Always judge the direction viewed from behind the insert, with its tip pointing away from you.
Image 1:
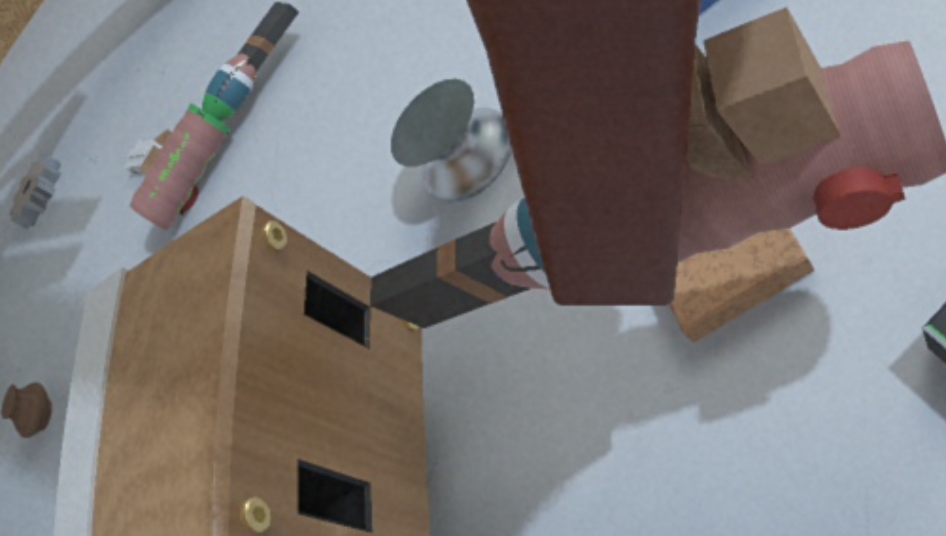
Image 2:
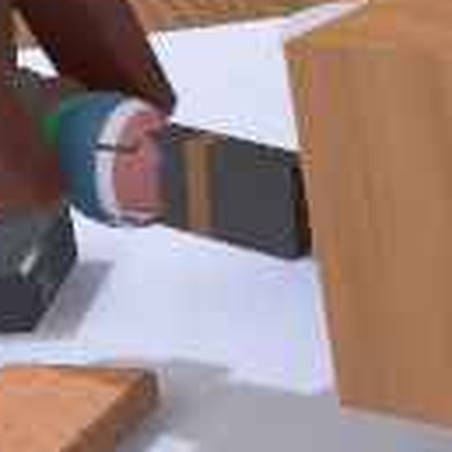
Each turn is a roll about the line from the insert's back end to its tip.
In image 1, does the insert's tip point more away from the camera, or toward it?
away

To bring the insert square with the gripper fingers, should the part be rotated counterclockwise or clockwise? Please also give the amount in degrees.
clockwise, 14°

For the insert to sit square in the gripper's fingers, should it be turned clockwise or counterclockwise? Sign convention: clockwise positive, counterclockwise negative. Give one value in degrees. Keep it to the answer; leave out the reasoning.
+14

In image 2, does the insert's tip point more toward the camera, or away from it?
toward
